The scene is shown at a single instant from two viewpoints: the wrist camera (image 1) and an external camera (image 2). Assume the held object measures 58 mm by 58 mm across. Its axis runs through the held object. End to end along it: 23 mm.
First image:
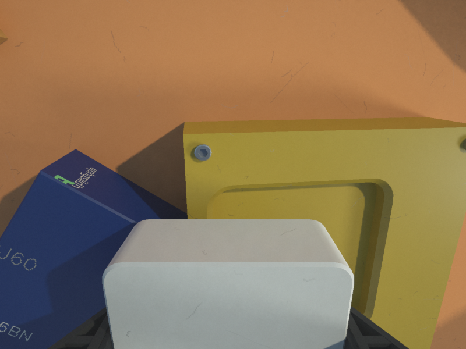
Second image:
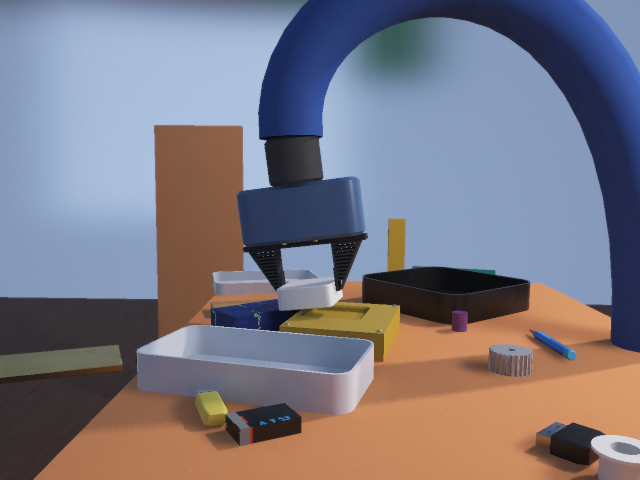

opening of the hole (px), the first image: [299, 267]
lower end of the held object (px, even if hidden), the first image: [229, 298]
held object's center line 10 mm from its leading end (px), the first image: [229, 323]
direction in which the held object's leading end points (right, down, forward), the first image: [0.00, -0.31, 0.95]
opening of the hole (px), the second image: [336, 311]
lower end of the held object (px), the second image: [311, 303]
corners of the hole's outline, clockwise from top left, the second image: [301, 315], [316, 303], [369, 307], [359, 319]
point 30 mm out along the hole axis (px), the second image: [336, 283]
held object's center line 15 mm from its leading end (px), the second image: [310, 289]
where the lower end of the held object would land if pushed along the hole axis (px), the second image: [311, 310]
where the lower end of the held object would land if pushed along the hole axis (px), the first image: [226, 283]

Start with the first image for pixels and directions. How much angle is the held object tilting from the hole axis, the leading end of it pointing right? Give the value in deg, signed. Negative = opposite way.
7.6

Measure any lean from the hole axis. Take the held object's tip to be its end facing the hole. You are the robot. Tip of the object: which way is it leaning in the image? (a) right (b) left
a

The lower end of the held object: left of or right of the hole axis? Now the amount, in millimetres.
26 mm left

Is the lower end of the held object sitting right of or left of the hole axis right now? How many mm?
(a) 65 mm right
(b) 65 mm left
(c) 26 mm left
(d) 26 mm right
c

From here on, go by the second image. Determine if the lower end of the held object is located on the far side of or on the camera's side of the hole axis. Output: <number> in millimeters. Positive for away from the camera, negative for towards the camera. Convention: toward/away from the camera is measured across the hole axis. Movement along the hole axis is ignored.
2
